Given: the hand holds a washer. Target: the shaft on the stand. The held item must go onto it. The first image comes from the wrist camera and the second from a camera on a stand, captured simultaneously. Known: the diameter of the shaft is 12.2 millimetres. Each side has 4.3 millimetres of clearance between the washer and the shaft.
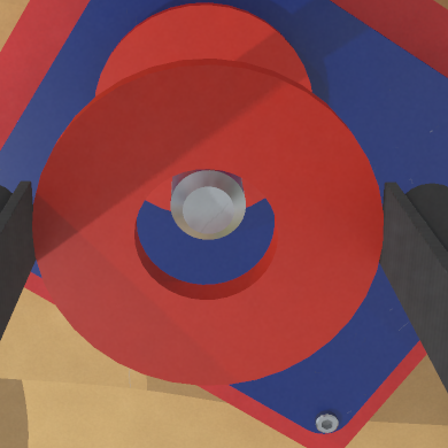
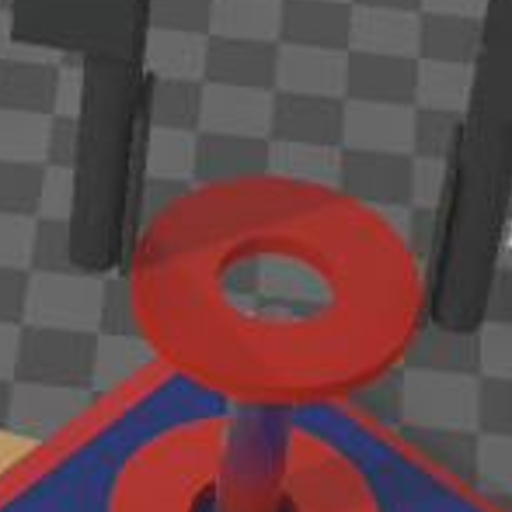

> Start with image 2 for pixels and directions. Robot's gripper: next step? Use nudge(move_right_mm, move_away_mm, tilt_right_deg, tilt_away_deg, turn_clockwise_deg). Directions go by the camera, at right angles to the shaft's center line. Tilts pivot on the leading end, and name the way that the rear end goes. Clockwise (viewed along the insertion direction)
nudge(0.6, -0.6, 0, 0, 0)

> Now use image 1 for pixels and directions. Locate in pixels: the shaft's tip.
[208, 210]

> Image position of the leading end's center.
[205, 223]

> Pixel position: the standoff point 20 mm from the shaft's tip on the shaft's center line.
[211, 272]

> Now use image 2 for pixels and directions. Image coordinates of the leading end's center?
[273, 296]

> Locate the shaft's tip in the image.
[273, 322]

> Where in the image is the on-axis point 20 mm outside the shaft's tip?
[284, 244]

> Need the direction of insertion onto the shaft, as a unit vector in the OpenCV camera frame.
[-0.11, 0.70, 0.71]

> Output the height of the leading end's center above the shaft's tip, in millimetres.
6.1

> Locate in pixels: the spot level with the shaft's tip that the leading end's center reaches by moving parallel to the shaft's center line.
[270, 319]

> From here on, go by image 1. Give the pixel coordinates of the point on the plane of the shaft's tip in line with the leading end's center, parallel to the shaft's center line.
[204, 206]
